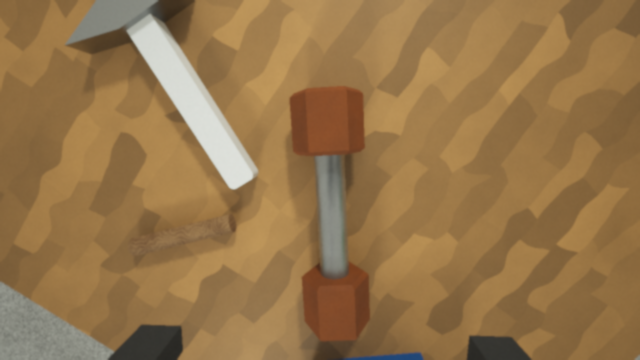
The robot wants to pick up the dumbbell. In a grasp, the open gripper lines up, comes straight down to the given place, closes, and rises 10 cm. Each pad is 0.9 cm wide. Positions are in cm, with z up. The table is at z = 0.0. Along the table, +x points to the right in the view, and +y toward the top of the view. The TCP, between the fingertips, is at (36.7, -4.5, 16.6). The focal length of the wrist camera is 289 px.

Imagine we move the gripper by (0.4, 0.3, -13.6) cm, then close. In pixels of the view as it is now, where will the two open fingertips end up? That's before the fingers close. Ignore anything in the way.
(271, 215) and (390, 218)

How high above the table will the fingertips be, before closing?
3.0 cm

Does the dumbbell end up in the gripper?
No.

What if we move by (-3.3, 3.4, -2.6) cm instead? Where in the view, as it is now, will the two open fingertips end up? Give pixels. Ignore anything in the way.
(128, 217) and (359, 222)

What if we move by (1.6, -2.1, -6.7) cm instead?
(270, 290) and (436, 295)

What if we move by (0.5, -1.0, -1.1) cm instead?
(212, 341) and (464, 350)

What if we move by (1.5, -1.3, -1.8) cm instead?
(244, 335) and (480, 343)
